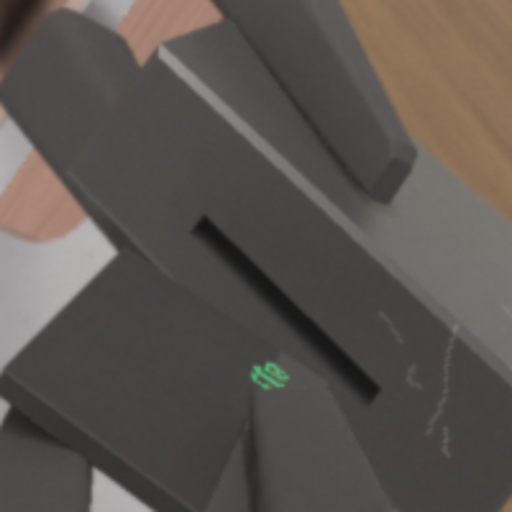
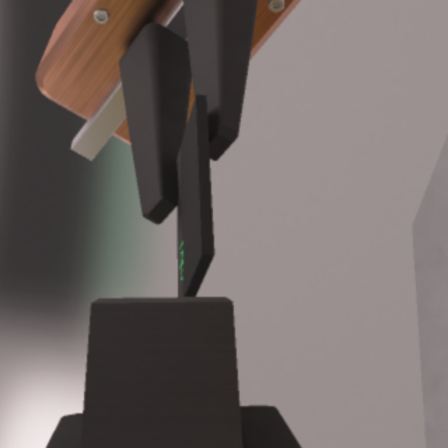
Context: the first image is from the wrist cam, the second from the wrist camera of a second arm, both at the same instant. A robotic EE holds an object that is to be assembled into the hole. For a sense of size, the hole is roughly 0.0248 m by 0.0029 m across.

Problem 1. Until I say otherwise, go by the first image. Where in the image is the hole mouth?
(282, 308)
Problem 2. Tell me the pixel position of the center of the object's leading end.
(219, 321)
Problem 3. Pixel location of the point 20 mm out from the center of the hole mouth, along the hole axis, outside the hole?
(233, 377)
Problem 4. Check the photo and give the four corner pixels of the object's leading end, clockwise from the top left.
(124, 245), (329, 381), (320, 401), (116, 264)
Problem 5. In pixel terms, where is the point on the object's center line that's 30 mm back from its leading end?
(130, 461)
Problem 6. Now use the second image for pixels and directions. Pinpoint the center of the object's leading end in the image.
(195, 286)
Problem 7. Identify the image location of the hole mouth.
(186, 352)
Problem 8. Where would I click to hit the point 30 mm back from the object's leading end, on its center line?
(190, 137)
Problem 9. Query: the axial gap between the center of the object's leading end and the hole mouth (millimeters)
9.4 mm
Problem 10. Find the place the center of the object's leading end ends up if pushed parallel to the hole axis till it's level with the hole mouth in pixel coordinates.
(196, 345)
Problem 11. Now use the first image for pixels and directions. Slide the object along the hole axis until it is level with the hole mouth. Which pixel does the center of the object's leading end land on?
(242, 292)
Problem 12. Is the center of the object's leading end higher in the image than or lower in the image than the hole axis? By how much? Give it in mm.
higher, 1.1 mm
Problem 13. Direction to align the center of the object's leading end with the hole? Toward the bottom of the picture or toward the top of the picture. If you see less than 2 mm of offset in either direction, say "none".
none
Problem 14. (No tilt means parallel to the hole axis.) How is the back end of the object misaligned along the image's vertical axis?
Tilted down
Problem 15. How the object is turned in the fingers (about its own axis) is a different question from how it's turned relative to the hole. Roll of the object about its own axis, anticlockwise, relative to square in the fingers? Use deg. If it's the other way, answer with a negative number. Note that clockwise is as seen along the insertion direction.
-27
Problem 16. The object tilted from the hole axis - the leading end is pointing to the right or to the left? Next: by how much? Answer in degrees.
left, 2°
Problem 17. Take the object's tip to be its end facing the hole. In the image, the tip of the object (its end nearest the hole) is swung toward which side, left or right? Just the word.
left
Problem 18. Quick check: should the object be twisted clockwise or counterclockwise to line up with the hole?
clockwise
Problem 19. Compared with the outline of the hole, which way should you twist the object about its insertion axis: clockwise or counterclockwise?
Twist it clockwise.
